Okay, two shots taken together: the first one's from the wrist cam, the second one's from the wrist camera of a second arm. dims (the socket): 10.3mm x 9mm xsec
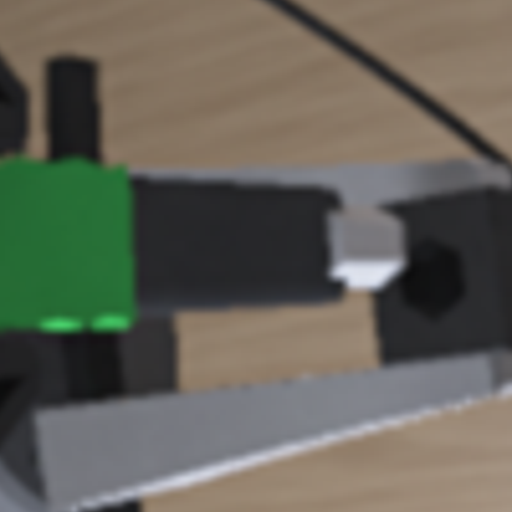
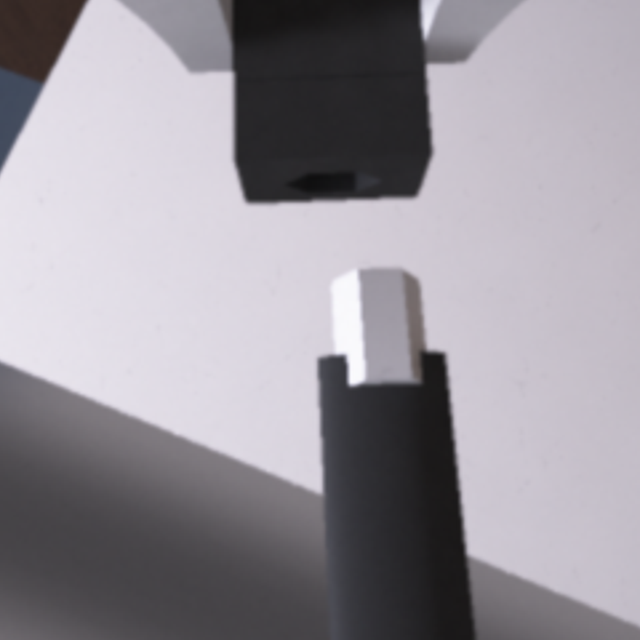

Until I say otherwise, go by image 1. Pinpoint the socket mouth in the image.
[431, 278]
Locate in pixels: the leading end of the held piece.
[377, 245]
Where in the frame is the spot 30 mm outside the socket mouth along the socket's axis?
[291, 281]
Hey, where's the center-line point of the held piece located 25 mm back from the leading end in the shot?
[222, 245]
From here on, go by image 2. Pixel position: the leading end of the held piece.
[376, 279]
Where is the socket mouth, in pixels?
[332, 183]
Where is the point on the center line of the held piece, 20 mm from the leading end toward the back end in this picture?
[392, 495]
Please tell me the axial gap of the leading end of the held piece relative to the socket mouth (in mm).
10.2 mm
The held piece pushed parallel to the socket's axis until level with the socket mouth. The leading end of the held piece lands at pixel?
[370, 179]
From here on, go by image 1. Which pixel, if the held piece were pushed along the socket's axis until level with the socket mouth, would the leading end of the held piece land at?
[420, 246]
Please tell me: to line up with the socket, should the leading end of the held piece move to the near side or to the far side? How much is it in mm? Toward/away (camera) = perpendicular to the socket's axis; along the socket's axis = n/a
near side, 1.4 mm
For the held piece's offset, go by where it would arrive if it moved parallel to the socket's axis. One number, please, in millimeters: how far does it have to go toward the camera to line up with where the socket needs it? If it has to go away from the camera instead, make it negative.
+1.4 mm
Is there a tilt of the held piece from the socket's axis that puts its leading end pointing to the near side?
yes
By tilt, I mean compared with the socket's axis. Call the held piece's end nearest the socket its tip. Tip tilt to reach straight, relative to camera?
8.3° away from the camera.
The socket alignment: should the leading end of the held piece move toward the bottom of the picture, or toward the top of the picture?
down
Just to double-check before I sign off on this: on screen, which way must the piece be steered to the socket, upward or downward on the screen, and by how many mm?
Downward, 3.7 mm
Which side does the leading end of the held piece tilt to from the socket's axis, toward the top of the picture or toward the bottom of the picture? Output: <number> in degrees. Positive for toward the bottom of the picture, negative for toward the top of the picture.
-0.4
